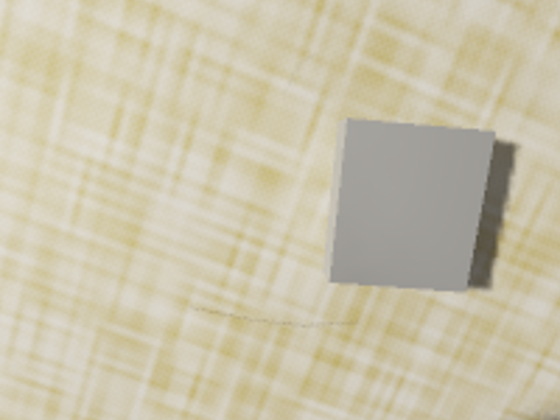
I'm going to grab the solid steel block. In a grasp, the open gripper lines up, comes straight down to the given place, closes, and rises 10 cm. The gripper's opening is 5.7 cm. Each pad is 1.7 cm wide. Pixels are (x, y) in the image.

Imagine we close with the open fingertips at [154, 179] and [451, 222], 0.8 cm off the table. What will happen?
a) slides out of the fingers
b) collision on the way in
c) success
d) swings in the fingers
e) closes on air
b
